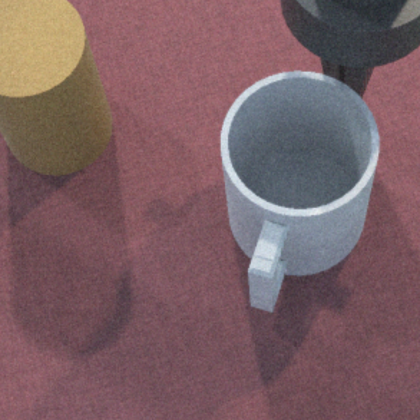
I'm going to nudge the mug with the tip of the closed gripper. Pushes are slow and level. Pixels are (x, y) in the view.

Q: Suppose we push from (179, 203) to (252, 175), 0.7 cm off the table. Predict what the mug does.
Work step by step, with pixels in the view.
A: In the view, it goes mostly right.
The center of mass is at (294, 193). Projected to the push's height, it's at (293, 216).
The push's line passes above the center of mass.
Pushing right, above the center of mass, turns it clockwise.
Answer: It slides, and turns clockwise by about 30° (seen from above).
